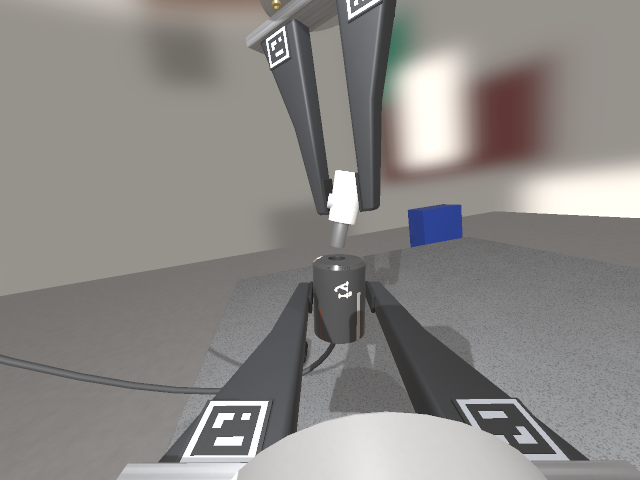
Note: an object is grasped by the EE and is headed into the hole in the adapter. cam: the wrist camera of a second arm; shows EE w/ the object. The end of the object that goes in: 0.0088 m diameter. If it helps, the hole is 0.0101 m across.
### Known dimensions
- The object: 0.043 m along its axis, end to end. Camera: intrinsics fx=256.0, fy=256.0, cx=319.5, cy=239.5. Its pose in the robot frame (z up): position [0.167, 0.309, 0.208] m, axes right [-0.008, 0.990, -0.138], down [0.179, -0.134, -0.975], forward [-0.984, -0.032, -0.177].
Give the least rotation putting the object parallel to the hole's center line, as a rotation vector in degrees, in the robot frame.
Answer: [11, 0, 0]
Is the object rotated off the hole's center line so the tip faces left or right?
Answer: Left
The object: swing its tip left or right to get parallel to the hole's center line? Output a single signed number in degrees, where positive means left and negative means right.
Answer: -11
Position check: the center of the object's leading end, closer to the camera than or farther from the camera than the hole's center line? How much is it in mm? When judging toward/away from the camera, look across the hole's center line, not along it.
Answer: Unclear from this view: probably between 4.0 mm closer and 6.0 mm farther. A closer look or another angle would help.
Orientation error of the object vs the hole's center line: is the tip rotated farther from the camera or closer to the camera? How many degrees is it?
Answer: Closer, 1 deg
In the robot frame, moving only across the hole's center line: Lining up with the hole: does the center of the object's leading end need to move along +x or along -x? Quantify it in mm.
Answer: Hard to tell from this view: probably between 0.0 mm and 11.0 mm +x. A closer look or another angle would help.
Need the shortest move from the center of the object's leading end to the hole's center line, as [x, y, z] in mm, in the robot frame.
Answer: [2.6, -0.5, 0.1]
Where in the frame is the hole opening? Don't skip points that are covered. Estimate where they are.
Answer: [336, 258]
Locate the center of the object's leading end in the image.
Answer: [337, 246]
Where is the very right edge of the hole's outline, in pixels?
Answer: [345, 258]
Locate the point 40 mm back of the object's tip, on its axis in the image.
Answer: [350, 179]
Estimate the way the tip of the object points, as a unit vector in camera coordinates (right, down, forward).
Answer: [-0.18, 0.97, 0.17]
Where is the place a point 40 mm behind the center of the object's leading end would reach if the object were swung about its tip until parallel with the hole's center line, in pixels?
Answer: [336, 178]
